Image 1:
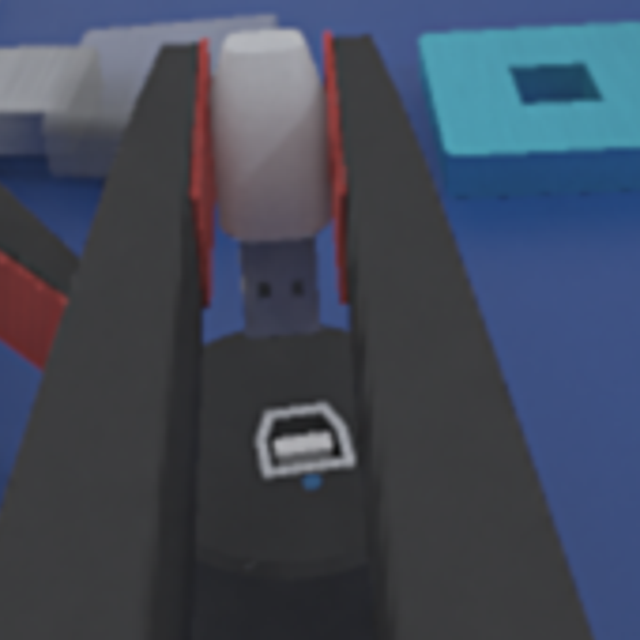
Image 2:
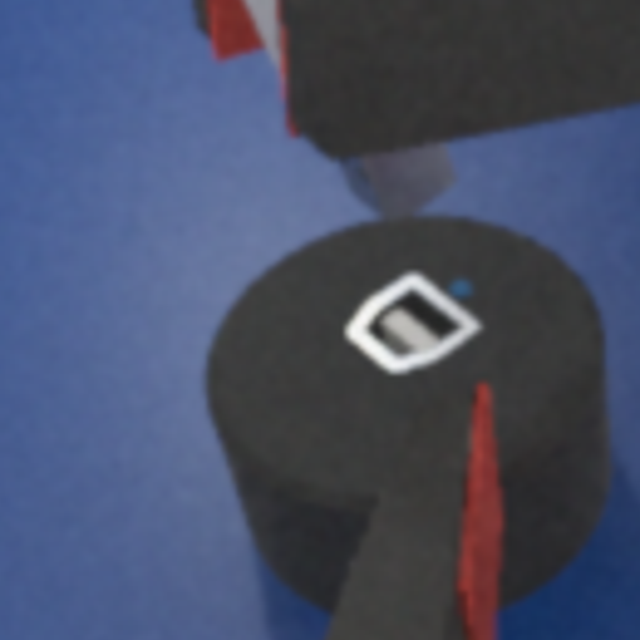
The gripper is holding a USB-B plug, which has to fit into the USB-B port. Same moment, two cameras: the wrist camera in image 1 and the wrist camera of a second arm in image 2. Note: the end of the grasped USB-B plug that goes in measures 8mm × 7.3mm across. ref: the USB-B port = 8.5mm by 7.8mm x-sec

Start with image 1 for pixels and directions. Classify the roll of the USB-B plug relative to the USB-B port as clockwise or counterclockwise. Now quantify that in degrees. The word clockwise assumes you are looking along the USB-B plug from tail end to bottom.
3 deg clockwise
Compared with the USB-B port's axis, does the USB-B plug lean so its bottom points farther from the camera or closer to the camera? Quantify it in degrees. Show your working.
Bottom at (280, 318)
30 mm back along its center line: (265, 58)
If it were straight, that would be at (261, 78)
The difference has a component of 22.3 px farther from the camera
At about 4.72 px/mm, that's 22.3 / 4.72 = 4.7 mm
Its tail end leans asin(4.7 / 30) = 9° that way, so its bottom points closer to the camera
=> 9 deg closer
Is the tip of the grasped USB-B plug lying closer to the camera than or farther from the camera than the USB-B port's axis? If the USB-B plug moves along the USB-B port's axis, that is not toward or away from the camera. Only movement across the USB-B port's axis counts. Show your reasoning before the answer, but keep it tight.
Image 1: bottom at (280, 318), USB-B port at (302, 438)
Image 2: bottom at (401, 186), USB-B port at (409, 325)
Let g be the gap along the axis, d the offset away from image 1's camera, and s the offset to the right in image 1
s ≈ -1.4 mm
In image 1 it looks 12.4 mm out along the axis: 0.71 g + 0.71 d = 12.4
In image 2 it looks 12.4 mm out along the axis: 0.7 g - 0.31 d + 0.64 s = 12.4
Solving: g = 18.5 mm, d = -1.1 mm
=> Closer
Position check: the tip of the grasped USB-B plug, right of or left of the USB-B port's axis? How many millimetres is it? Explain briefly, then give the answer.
Bottom at (280, 318), USB-B port at (302, 438)
Gap along the axis ≈ 18.6 mm
Pushed straight in, it lands at (290, 446)
Its miss has a component of 12.5 px left
Scale that way ≈ 8.63 px/mm
Offset = 12.5 / 8.63 = 1.4 mm
=> 1.4 mm left
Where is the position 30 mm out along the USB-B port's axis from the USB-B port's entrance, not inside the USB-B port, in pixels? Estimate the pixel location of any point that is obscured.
(287, 226)
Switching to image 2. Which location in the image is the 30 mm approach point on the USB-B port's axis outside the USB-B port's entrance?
(364, 82)
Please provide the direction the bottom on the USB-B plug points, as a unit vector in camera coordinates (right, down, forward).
[0.20, 0.61, 0.77]
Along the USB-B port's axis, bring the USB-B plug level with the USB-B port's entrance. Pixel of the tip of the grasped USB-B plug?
(426, 328)
